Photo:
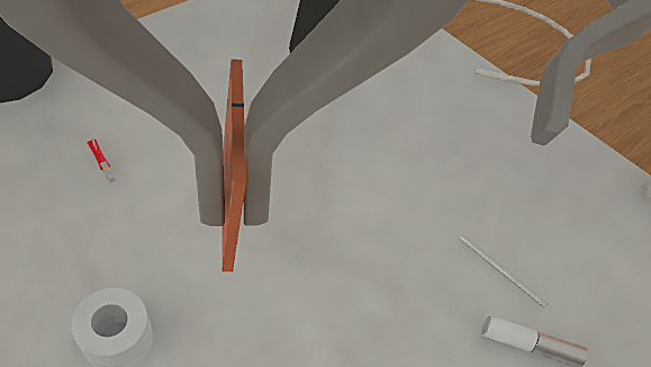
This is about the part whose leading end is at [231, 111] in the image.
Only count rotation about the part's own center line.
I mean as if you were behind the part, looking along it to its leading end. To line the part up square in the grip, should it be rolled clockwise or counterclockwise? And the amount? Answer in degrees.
Counterclockwise, 6°
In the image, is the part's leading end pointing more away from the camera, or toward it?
Away
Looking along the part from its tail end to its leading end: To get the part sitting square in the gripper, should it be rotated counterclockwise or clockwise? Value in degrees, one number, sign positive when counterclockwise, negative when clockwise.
6
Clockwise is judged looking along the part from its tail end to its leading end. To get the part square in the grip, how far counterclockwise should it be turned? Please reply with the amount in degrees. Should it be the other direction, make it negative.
6
